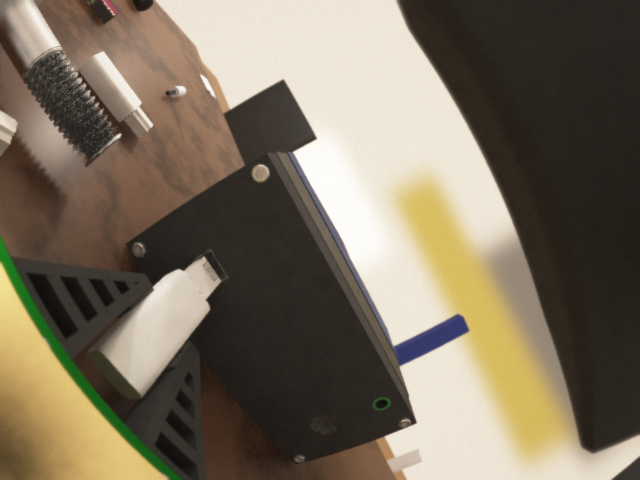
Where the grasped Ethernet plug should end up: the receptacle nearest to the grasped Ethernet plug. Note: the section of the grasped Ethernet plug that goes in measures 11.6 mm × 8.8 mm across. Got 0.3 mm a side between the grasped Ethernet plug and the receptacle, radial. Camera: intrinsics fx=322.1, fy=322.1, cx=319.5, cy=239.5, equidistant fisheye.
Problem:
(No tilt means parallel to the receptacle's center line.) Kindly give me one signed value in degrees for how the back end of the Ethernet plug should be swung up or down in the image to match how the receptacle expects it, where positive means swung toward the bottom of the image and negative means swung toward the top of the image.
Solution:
-12°
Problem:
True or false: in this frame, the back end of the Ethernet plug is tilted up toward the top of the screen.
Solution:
False
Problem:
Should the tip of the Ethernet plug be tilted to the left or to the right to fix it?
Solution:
The tip should be tilted to the left.
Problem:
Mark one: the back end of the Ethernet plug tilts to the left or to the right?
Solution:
left
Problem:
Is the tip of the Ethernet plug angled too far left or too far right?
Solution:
Too far right
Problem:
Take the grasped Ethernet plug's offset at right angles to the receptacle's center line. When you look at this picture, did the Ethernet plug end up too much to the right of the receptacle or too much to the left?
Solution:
left
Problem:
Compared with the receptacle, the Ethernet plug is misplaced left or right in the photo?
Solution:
Left
